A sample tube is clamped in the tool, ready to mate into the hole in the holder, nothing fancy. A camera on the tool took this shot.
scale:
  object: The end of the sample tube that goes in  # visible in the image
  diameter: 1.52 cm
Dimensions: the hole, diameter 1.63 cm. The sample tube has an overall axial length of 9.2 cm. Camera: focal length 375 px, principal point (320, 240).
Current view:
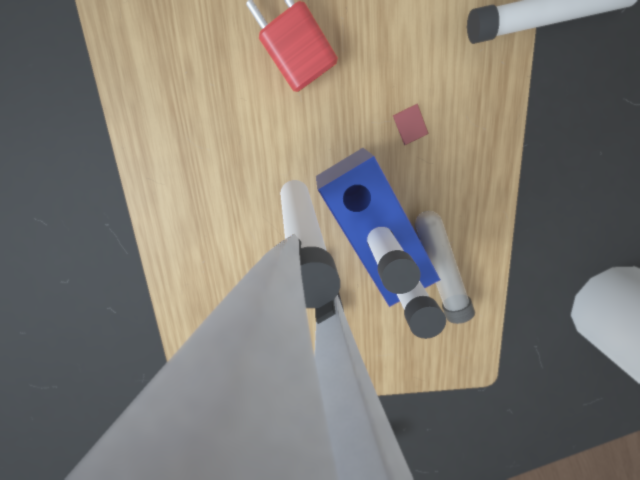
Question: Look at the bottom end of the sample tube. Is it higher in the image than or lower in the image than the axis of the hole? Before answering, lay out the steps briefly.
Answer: Leading end at (294, 192), hole at (356, 198)
Gap along the axis ≈ 6.6 mm
Pushed straight in, it lands at (294, 190)
Its miss has a component of 8.7 px up in the image
Scale that way ≈ 1.73 px/mm
Offset = 8.7 / 1.73 = 5.0 mm
So: higher
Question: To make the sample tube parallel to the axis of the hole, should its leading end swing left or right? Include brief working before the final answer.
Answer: Leading end at (294, 192)
50 mm back along its center line: (302, 232)
If it were straight, that would be at (290, 219)
The difference has a component of 11.3 px right
At about 2.36 px/mm, that's 11.3 / 2.36 = 4.8 mm
Its tail end leans asin(4.8 / 50) = 6° that way, so its leading end points left
So: right
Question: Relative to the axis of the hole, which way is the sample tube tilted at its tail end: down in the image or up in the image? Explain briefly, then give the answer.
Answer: Leading end at (294, 192)
50 mm back along its center line: (302, 232)
If it were straight, that would be at (290, 219)
The difference has a component of 13.4 px down in the image
At about 2.25 px/mm, that's 13.4 / 2.25 = 6.0 mm
Its tail end leans asin(6.0 / 50) = 7° that way, so its leading end points up in the image
So: down
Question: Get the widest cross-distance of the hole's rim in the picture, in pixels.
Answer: 29 px
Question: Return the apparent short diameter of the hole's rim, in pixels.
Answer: 27 px
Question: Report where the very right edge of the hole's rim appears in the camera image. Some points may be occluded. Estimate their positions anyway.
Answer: (371, 198)
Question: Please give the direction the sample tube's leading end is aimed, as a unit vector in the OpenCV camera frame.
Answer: [-0.13, -0.45, 0.89]
